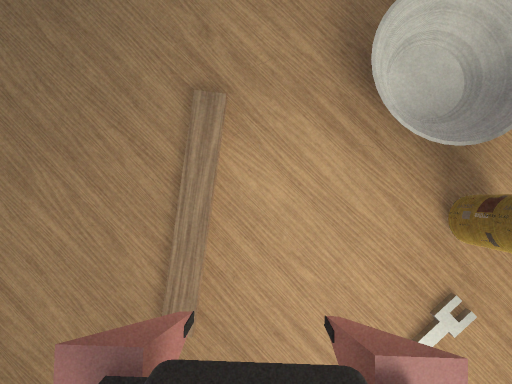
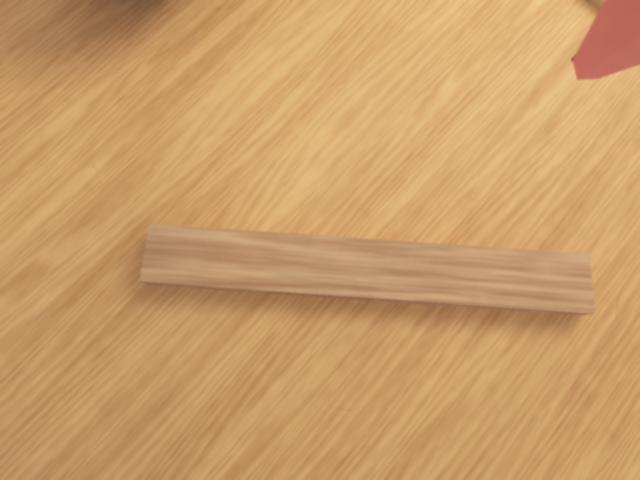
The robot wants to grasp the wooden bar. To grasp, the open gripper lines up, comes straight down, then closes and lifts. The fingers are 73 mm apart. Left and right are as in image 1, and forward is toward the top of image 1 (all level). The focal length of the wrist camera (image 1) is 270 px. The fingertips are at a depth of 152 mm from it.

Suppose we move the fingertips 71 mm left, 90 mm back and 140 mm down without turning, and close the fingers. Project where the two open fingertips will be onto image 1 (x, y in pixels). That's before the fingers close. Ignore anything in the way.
(160, 344) and (227, 346)

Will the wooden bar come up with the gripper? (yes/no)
no
